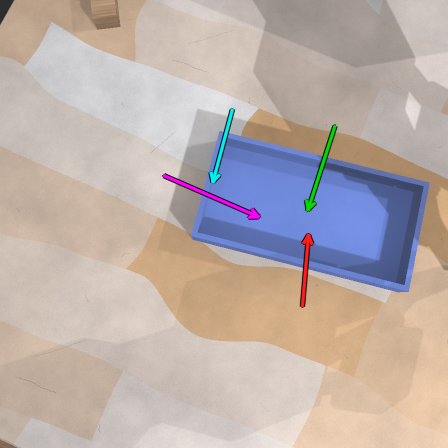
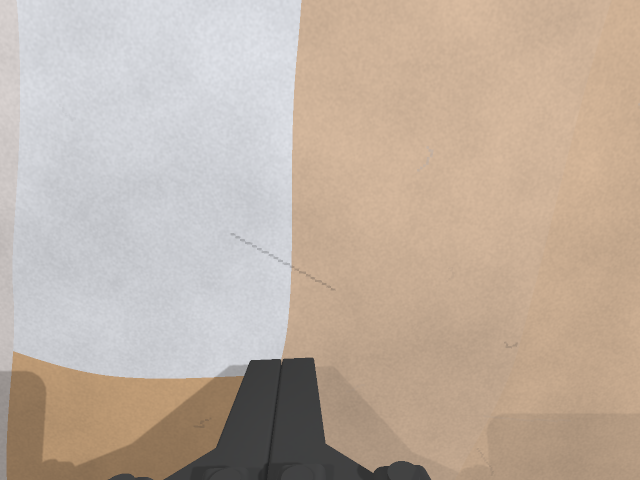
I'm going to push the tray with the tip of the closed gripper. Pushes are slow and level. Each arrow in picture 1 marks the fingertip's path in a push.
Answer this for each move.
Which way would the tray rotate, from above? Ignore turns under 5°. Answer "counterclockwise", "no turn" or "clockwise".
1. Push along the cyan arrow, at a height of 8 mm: counterclockwise
